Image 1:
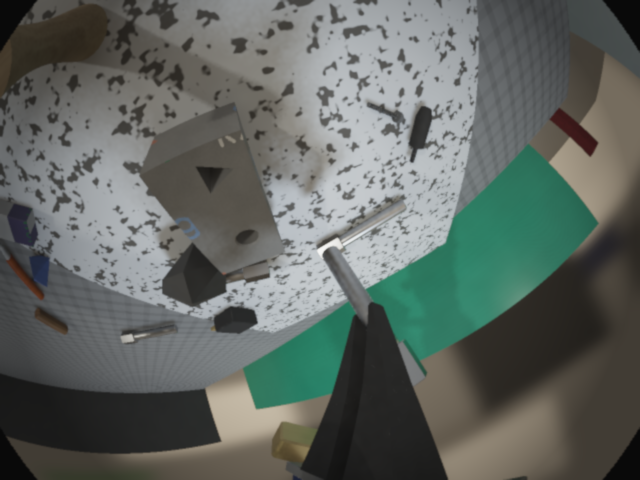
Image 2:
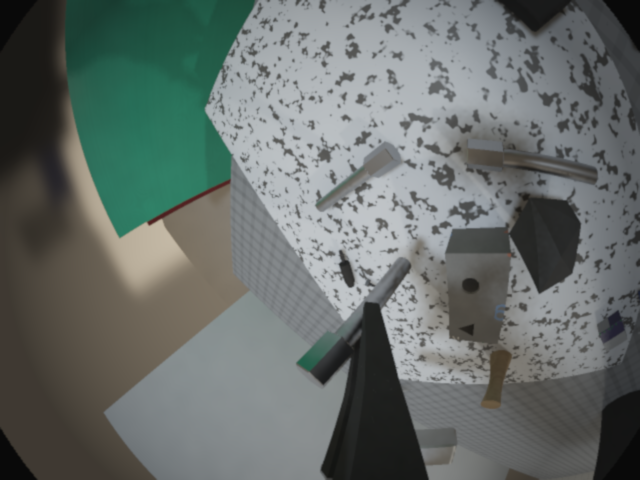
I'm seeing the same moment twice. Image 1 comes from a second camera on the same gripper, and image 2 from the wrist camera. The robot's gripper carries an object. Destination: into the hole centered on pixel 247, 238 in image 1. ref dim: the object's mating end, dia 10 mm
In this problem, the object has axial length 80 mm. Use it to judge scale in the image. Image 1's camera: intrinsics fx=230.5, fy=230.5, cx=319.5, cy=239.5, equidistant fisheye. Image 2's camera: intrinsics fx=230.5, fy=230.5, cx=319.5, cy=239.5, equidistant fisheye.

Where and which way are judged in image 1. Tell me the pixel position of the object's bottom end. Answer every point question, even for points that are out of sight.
[328, 250]
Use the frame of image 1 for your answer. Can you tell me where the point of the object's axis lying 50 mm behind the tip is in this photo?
[379, 330]
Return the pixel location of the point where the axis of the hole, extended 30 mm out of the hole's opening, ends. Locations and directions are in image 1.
[261, 294]
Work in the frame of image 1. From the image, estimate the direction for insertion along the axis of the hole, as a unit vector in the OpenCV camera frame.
[-0.36, -0.77, 0.53]
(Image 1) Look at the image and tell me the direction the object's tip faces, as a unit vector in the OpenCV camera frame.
[-0.45, -0.71, 0.54]
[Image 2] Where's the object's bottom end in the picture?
[404, 263]
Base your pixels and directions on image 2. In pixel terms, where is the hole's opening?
[470, 286]
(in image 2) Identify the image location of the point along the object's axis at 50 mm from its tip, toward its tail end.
[354, 327]
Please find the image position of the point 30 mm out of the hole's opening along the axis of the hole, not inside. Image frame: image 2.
[461, 324]
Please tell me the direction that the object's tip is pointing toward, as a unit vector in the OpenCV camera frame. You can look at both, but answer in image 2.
[0.65, -0.52, 0.55]
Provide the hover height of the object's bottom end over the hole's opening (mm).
9.3 mm
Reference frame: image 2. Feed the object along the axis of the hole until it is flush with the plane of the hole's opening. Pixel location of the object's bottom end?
[409, 254]
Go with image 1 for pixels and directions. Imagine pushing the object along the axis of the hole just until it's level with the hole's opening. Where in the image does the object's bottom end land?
[322, 237]
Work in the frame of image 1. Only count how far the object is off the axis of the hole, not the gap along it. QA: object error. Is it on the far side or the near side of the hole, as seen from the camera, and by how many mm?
Far side, 22.2 mm
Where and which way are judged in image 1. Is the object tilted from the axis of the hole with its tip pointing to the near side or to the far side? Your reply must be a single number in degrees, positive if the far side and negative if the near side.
1
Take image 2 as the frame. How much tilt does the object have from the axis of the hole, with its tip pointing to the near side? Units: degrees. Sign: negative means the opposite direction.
4
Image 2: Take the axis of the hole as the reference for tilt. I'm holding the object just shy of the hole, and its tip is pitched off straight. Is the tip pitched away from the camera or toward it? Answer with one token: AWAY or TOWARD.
TOWARD
